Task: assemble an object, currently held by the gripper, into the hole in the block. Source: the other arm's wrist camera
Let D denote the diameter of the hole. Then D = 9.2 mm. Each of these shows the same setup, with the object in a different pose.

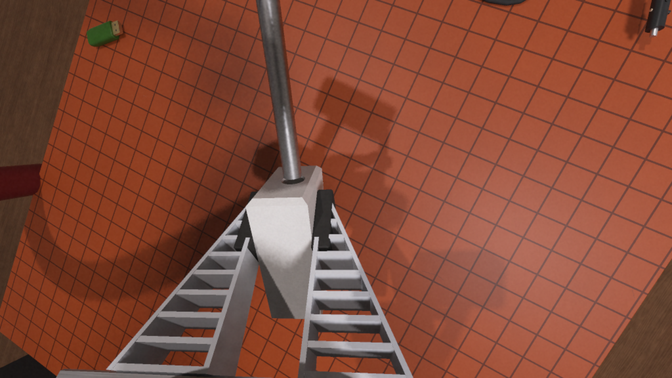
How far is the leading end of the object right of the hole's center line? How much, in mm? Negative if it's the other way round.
0.0

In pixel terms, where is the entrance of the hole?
[293, 179]

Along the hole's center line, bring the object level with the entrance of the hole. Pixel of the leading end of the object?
[293, 179]

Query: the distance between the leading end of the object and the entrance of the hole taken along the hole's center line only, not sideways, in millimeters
1.6 mm

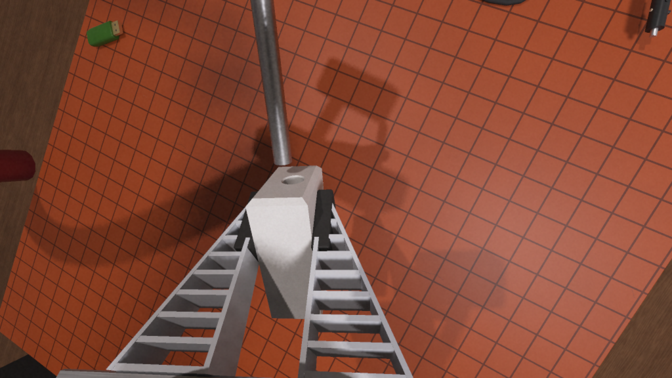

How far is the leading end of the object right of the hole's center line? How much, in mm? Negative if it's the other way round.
-3.2

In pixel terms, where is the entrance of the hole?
[293, 179]

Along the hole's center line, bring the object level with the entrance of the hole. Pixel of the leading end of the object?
[285, 176]

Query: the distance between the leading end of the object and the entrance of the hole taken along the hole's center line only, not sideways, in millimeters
6.6 mm

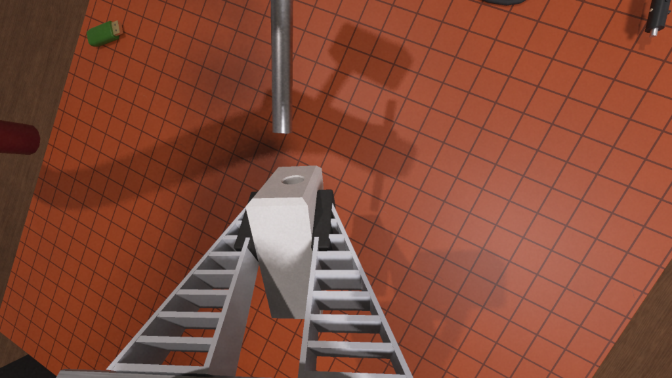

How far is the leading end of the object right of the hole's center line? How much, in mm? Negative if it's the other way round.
-1.7

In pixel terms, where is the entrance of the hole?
[293, 179]

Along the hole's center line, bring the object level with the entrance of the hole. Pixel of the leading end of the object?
[289, 179]

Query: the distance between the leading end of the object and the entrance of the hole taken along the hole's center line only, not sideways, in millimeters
20.5 mm

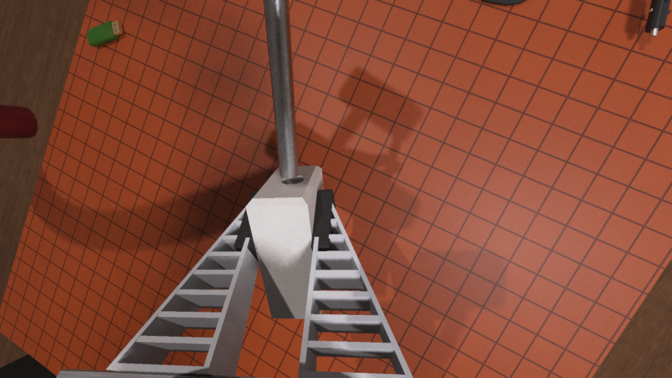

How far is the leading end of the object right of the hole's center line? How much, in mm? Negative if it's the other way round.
-1.4

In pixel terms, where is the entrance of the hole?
[293, 179]

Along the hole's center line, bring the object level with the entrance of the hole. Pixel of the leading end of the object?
[290, 180]

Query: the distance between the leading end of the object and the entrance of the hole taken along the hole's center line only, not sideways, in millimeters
2.8 mm

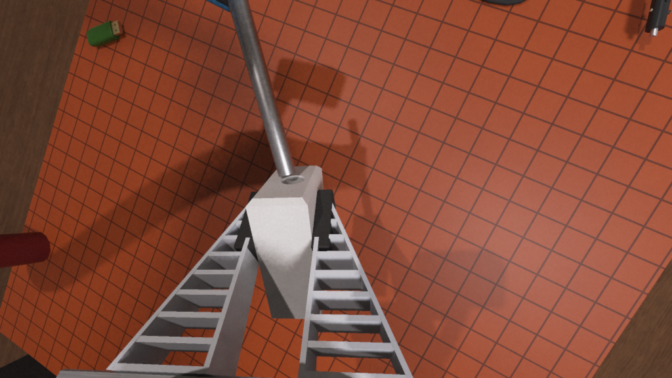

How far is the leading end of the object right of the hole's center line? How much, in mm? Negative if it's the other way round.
-2.2

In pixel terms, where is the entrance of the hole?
[293, 179]

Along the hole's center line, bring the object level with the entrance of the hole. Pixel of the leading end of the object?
[287, 177]

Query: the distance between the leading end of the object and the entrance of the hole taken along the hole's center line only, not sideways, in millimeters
1.5 mm

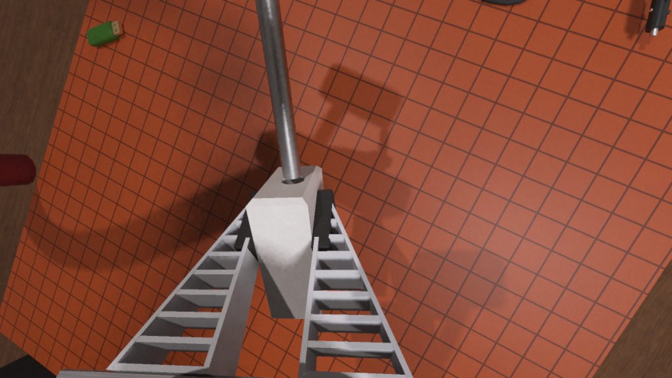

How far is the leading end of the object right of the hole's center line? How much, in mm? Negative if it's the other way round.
-0.1

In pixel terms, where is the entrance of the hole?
[293, 179]

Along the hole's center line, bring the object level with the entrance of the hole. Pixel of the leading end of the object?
[293, 179]

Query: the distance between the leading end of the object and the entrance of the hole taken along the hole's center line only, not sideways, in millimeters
1.7 mm

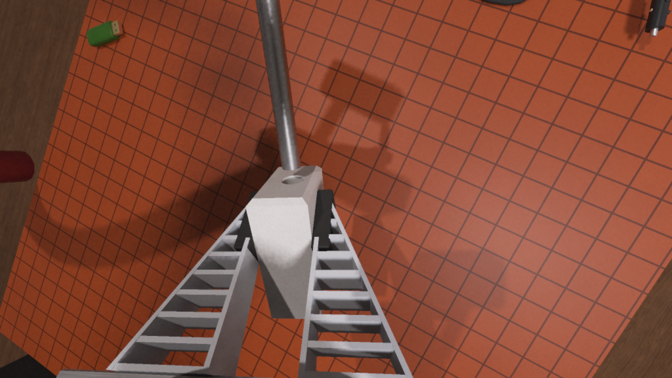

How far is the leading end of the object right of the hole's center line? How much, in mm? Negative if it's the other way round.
0.0

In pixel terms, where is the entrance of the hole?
[293, 179]

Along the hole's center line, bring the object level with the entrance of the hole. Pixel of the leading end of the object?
[293, 179]

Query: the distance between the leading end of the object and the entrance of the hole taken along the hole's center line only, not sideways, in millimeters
5.7 mm

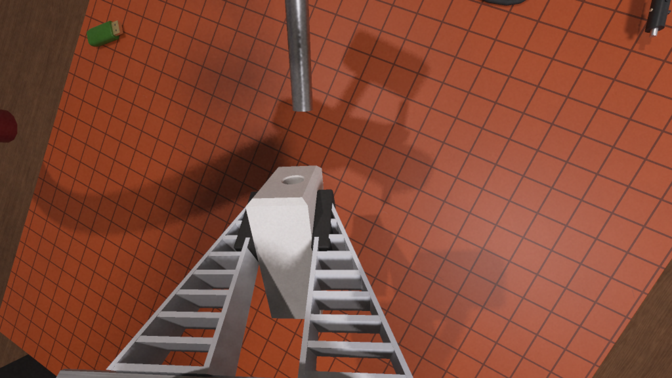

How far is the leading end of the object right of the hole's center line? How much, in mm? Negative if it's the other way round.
7.5

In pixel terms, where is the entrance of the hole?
[293, 179]

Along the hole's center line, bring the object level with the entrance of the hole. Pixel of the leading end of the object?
[310, 178]

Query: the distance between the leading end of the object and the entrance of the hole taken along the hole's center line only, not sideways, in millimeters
28.8 mm
